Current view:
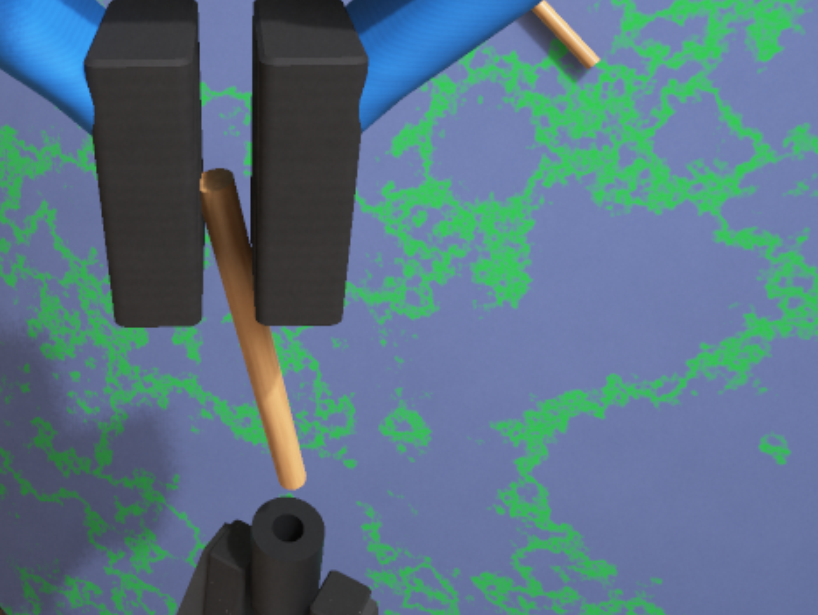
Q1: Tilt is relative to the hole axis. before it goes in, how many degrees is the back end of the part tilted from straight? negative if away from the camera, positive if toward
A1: +6.2°
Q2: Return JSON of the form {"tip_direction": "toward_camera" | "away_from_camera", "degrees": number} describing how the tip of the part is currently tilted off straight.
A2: {"tip_direction": "away_from_camera", "degrees": 6.2}
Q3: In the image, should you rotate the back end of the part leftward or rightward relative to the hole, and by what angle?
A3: Rightward, 10.5°
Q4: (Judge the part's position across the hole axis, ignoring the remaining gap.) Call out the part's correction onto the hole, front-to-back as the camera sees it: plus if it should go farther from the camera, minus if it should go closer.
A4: +2 mm
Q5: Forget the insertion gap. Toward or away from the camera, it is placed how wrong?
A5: Too much toward the camera
